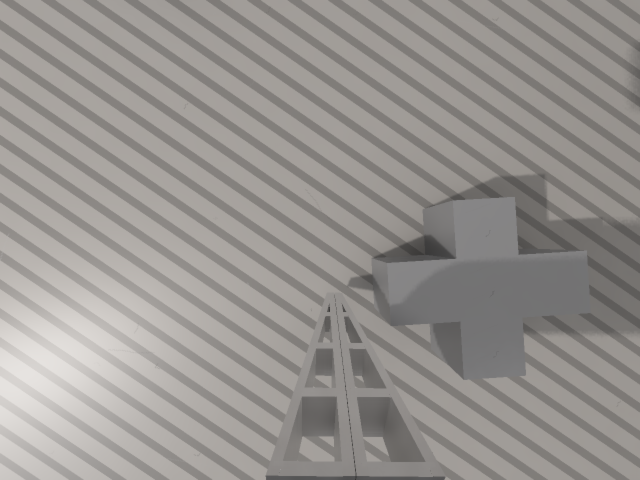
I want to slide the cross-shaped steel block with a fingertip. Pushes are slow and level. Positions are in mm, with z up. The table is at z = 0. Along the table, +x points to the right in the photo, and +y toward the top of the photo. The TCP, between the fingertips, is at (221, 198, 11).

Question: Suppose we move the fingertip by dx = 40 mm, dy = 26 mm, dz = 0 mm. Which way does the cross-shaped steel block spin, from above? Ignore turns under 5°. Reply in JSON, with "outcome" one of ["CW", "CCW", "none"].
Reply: {"outcome": "CW"}

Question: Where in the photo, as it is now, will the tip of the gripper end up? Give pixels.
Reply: (410, 246)

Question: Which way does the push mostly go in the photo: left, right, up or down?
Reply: right

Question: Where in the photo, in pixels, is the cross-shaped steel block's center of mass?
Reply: (467, 282)

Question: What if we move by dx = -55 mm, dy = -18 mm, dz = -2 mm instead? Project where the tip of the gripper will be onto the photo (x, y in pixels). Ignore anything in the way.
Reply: (228, 330)
